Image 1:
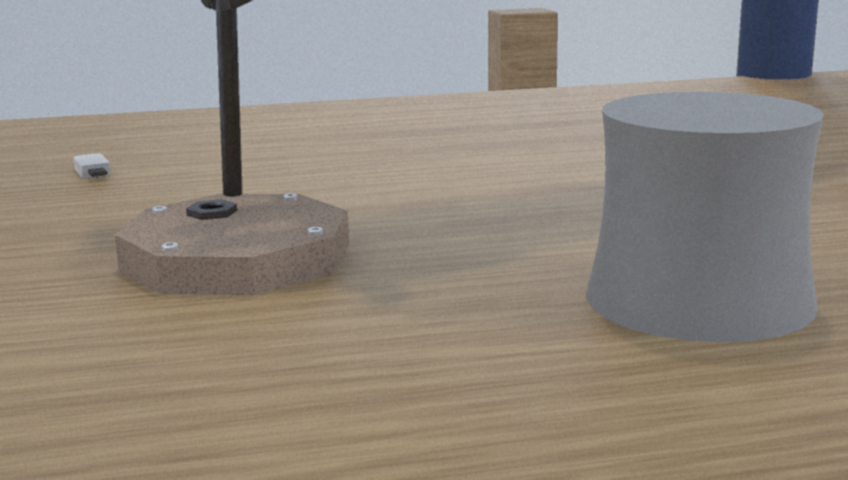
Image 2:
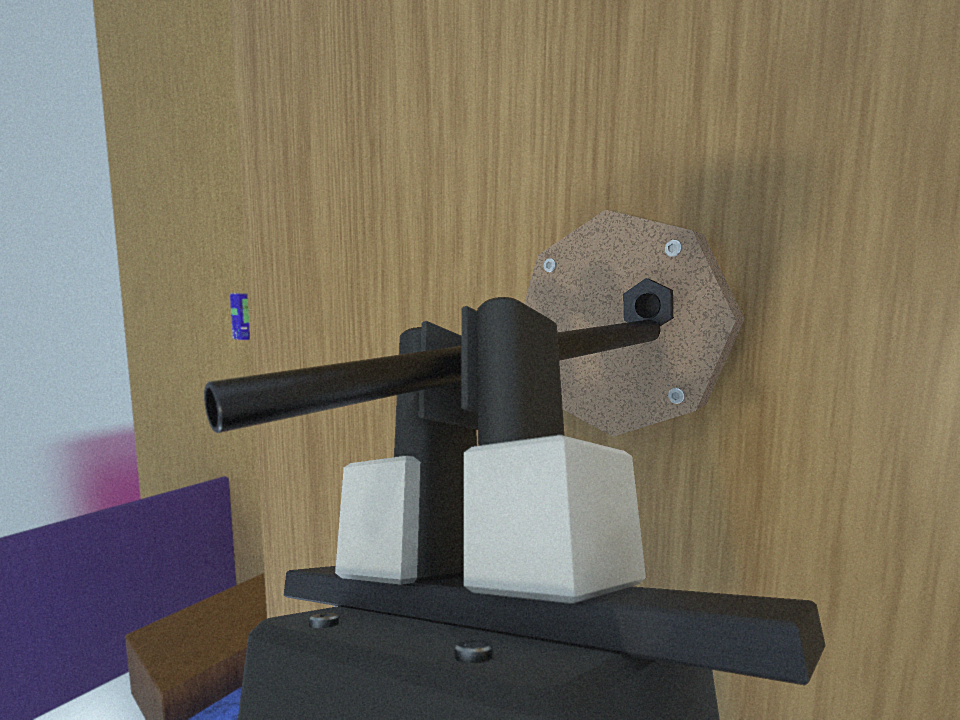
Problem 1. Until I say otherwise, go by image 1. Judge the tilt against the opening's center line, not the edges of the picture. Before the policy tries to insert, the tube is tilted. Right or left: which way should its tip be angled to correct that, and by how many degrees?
Right, 2.1 degrees
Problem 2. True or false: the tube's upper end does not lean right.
false
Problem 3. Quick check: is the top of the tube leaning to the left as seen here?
No.
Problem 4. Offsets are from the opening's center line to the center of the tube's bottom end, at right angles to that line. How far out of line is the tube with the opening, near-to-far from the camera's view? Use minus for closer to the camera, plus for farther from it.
+3.1 mm
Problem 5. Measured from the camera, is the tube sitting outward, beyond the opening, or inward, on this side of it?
Outward
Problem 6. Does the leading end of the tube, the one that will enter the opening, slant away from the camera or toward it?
away
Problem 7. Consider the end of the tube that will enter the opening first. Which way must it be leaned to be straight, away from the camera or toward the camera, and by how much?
Toward the camera, 5.5°
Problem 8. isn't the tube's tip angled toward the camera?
no
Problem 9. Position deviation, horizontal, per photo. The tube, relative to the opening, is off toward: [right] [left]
Right
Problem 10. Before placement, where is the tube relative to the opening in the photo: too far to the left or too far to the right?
It's too far to the right.
